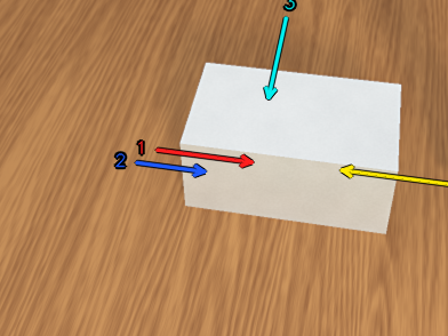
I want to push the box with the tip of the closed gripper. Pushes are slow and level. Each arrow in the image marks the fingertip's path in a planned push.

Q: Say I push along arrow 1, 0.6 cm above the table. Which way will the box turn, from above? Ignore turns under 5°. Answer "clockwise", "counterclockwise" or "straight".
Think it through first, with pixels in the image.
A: The push goes from (157, 150) to (251, 162).
In the image, it goes mostly right.
The center of mass is at (292, 145). Projected to the push's height, it's at (291, 166).
The push's line passes through the center of mass.
Pushing right, through the center of mass, slides it with almost no turn.
Answer: straight
